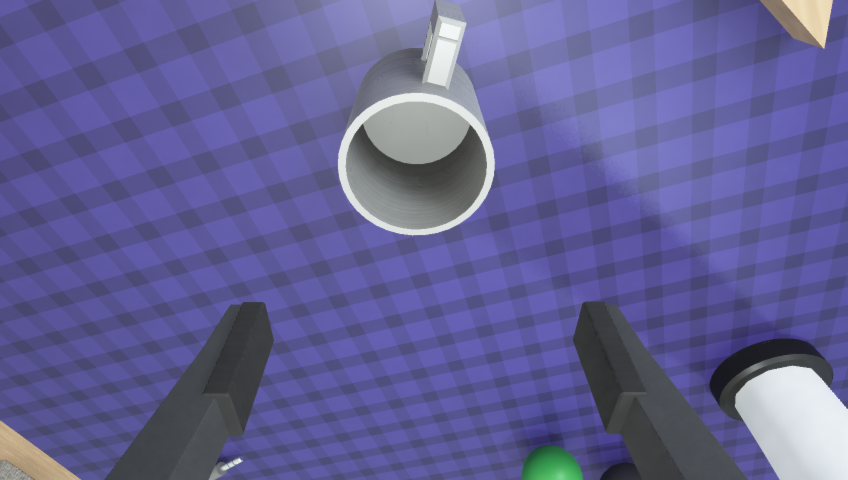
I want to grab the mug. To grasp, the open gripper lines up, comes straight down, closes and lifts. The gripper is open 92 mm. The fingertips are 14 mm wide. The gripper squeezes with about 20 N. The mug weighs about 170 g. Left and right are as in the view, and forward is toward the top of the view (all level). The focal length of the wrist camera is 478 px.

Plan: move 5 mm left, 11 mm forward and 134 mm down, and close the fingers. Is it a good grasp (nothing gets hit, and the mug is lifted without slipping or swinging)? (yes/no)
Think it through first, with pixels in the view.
Open fingertips: (323, 120) and (501, 121)
Their height above the table: 37 mm
Way in: clear.
The fingers overlap it by 41 mm from their tips.
Width at the pads: 70 mm
Once gripped, the pads press on it head-on.
Weight: about 170 g
Center of mass: (419, 122), 2 mm horizontally from the middle of where it's gripped
The pads can hold that.
Answer: yes

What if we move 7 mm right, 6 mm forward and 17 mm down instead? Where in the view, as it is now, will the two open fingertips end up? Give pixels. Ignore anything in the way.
(301, 271) and (587, 271)

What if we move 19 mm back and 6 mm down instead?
(285, 349) and (561, 349)

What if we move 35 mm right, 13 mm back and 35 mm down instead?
(394, 279) and (638, 279)

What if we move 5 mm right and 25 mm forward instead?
(271, 255) and (610, 255)

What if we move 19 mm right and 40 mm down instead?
(349, 243) and (598, 244)

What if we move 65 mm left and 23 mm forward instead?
(14, 263) and (355, 263)

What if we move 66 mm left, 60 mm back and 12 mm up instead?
(103, 472) and (367, 471)

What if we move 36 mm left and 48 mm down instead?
(208, 232) and (450, 232)
